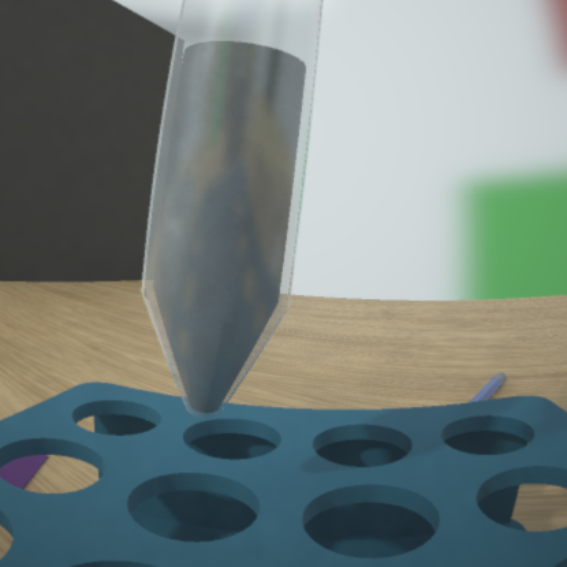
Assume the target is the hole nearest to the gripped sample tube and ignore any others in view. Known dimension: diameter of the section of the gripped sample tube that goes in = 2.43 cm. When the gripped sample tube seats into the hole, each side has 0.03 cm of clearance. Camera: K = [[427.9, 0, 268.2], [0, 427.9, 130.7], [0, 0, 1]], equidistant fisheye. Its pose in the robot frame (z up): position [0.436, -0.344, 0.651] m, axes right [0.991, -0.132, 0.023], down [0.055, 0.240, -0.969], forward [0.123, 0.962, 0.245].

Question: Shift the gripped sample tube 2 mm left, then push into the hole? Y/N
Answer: No. Swing the gripped sample tube's back end 4 degrees left and 8 degrees away from the camera, pivoting on its leading end. Then make that move, and guide it straight in.

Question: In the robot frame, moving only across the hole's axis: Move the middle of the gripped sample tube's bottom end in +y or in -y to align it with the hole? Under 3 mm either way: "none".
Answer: none

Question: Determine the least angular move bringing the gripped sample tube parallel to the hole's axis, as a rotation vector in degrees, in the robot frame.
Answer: [-8, -5, 0]

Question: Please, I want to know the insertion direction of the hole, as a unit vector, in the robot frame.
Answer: [0.00, 0.00, -1.00]

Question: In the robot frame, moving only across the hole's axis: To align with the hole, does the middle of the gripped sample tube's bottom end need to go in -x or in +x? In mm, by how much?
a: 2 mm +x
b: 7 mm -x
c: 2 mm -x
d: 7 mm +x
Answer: c

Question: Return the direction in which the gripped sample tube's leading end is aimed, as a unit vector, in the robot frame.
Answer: [-0.08, 0.13, -0.99]
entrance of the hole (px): (193, 503)
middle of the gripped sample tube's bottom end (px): (204, 409)
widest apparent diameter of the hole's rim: 133 px
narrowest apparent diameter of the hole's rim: 69 px
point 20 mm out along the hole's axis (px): (191, 416)
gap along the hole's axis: 21 mm
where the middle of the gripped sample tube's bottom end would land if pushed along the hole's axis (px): (205, 502)
